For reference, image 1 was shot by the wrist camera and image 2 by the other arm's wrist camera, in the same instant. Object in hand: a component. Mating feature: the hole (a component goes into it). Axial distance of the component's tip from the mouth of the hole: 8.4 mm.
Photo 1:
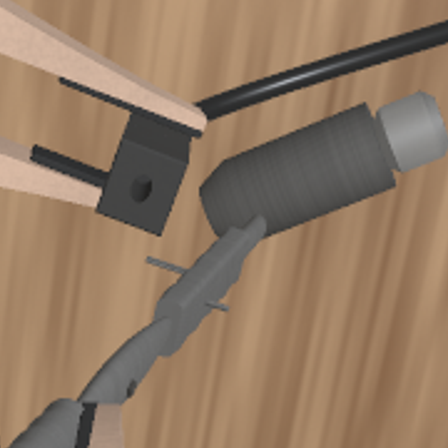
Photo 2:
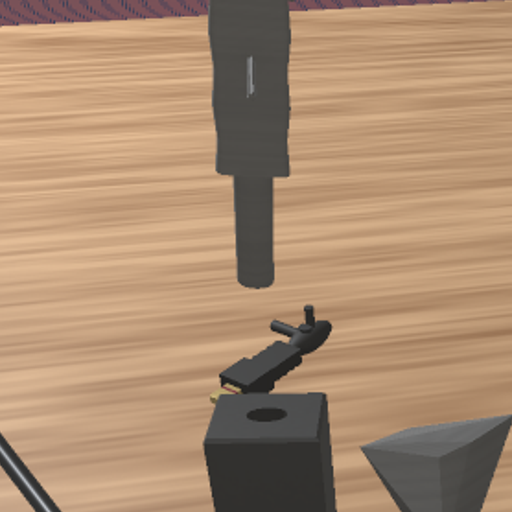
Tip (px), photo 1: x=256, y=228
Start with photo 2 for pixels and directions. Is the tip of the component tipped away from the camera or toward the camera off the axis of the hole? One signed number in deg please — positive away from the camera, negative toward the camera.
14.8
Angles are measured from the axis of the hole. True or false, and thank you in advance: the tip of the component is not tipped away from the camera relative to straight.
False
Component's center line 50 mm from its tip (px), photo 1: x=157, y=336
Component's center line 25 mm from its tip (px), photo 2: x=250, y=72
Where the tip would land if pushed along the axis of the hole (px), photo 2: x=263, y=345
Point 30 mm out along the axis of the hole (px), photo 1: x=129, y=234
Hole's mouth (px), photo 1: x=141, y=188
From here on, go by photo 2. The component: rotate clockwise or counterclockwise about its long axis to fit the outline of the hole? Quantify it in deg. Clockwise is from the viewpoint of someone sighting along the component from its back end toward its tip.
Clockwise, 6.9°
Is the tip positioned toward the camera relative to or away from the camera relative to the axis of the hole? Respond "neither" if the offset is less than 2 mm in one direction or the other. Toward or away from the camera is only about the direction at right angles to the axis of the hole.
Away
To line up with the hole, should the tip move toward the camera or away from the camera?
Toward
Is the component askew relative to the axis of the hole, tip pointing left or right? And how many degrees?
Left, 4.8°
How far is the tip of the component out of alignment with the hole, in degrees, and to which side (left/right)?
4.8 degrees, left
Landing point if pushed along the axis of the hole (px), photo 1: x=255, y=215
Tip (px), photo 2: x=255, y=281
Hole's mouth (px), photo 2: x=266, y=414
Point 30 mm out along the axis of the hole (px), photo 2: x=230, y=129
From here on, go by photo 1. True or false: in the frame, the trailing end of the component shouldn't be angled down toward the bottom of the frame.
True
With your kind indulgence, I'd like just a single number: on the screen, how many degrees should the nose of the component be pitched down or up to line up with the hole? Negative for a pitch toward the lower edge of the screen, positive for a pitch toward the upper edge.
-1.8°
